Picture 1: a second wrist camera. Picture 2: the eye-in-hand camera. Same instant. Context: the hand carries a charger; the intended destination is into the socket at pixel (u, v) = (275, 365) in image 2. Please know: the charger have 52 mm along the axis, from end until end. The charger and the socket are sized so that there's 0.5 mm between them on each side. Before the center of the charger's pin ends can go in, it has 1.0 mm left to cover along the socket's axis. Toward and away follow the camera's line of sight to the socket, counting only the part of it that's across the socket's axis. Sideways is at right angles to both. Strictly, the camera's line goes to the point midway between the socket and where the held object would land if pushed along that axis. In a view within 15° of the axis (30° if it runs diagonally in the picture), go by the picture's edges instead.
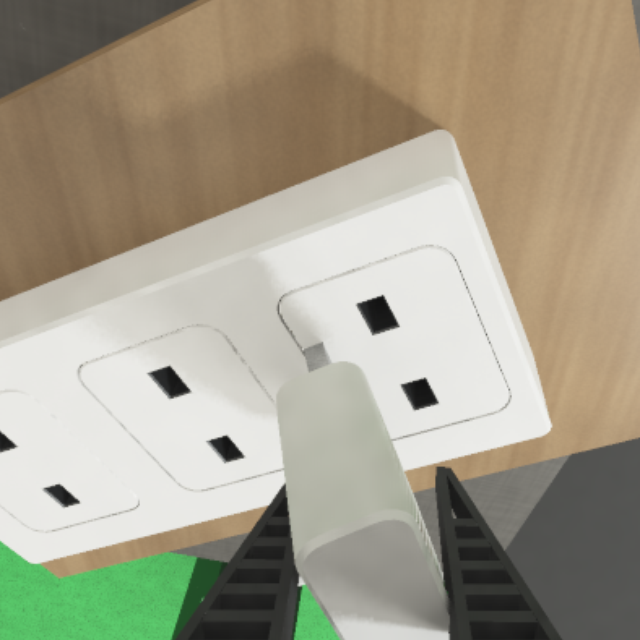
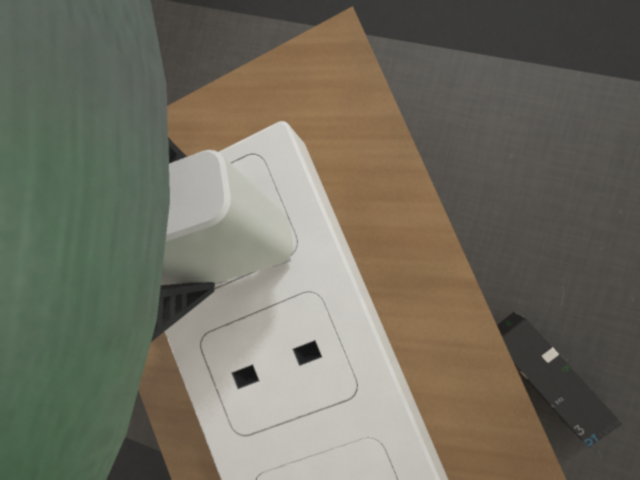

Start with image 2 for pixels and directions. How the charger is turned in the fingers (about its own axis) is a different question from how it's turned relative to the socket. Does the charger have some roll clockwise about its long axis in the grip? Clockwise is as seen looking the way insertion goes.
no
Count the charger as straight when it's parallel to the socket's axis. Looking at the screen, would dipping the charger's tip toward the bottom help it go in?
No
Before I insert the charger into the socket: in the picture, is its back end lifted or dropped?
Lifted
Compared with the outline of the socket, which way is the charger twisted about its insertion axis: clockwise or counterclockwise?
It's twisted clockwise.
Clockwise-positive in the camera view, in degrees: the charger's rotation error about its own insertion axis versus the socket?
7°
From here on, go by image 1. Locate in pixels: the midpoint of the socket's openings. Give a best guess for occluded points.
x=199, y=417
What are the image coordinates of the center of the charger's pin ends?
x=336, y=396
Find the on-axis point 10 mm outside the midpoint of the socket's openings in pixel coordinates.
x=184, y=453
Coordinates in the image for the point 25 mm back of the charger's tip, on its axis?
x=359, y=482
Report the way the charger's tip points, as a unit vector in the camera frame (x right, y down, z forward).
[-0.24, -0.47, 0.85]
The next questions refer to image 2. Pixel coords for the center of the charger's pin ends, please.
x=249, y=268
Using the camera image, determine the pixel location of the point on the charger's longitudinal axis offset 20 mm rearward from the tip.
x=215, y=253
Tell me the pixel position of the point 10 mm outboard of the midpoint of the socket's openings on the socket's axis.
x=265, y=376
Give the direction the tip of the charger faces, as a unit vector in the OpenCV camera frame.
[0.28, 0.27, 0.92]
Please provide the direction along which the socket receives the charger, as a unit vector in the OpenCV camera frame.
[0.18, 0.00, 0.98]
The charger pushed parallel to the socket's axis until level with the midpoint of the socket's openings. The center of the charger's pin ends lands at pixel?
x=250, y=267
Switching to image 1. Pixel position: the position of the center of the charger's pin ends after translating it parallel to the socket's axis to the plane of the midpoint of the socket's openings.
x=336, y=393
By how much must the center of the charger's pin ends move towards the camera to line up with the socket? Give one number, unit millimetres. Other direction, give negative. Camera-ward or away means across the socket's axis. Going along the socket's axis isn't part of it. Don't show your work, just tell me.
-17.0
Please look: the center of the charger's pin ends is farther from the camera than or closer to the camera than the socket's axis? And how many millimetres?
17.0 mm closer
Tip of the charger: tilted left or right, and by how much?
Left by 13°
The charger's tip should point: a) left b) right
b
